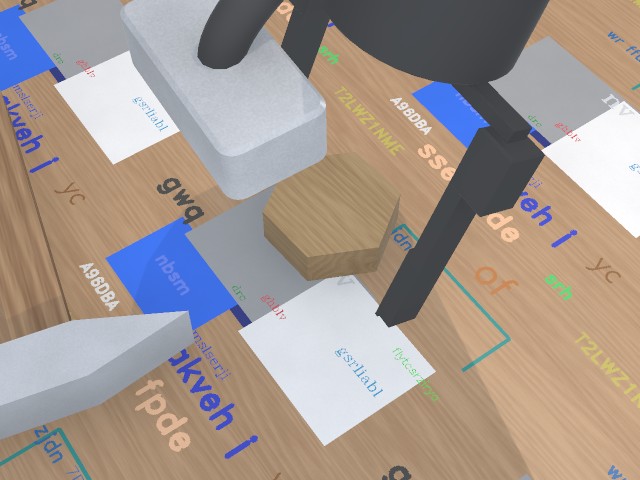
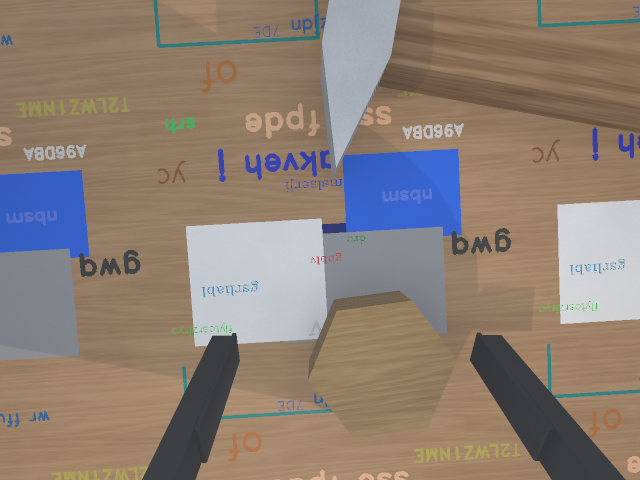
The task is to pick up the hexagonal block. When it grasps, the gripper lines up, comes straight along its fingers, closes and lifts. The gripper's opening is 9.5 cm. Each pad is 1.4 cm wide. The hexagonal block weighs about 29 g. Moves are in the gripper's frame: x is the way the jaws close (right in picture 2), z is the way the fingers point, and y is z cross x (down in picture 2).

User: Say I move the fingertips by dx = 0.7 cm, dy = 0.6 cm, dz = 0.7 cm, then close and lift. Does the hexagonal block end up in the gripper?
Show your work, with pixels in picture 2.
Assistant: Open fingertips: (261, 345) and (478, 344)
Their height above the table: 1.1 cm
Way in: clear.
The fingers overlap it by 1.1 cm from their tips.
Width at the pads: 6.0 cm
Once gripped, the pads press on it about 10° from head-on.
Weight: about 29 g
Center of mass: (377, 359)
The pads can hold that.
Answer: Yes.

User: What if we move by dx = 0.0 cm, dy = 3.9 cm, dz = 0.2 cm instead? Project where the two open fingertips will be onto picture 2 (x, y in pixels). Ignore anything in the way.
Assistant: (247, 411) and (453, 410)
